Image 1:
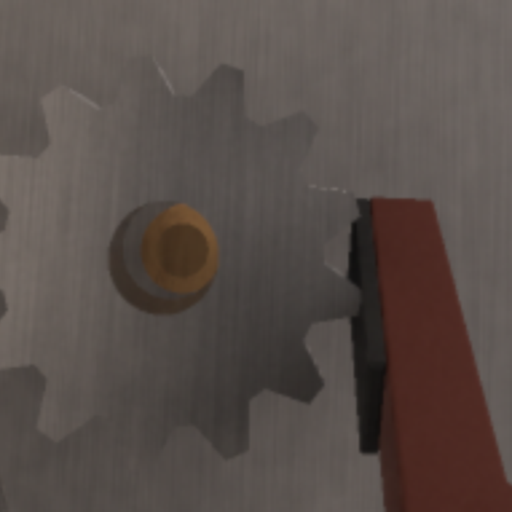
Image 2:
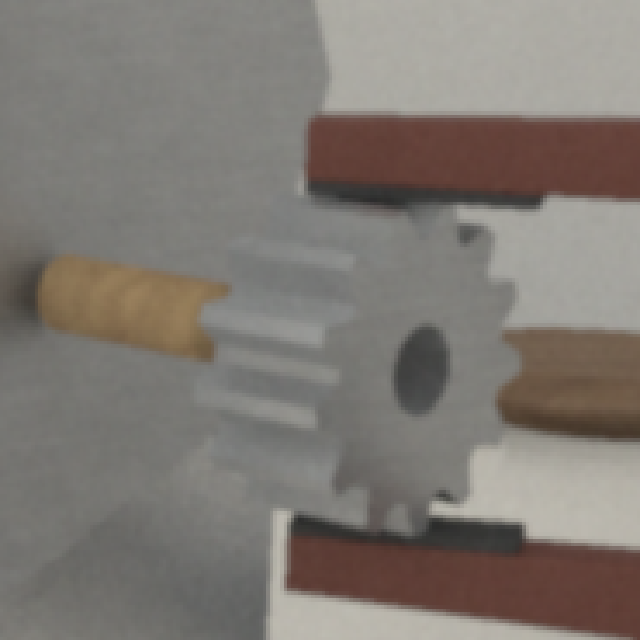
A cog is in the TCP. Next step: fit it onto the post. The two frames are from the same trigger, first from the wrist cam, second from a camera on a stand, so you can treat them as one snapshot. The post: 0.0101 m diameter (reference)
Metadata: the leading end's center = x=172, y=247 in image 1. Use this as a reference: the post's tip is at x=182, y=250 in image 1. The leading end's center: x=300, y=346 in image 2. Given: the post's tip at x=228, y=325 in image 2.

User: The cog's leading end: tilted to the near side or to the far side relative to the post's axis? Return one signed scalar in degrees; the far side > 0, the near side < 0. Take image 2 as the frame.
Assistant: 0.0

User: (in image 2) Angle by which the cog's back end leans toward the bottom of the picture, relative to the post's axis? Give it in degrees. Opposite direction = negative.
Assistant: 0.0

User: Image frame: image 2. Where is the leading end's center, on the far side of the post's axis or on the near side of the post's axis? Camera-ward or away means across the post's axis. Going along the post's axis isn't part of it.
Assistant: near side

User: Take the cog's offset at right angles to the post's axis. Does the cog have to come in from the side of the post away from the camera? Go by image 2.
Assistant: No
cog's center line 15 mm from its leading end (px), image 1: x=165, y=255
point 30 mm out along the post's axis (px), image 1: x=170, y=266
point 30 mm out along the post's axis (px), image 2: x=421, y=363
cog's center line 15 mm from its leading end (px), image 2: x=398, y=366
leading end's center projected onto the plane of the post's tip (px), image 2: x=223, y=331
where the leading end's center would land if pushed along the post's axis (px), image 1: x=176, y=242
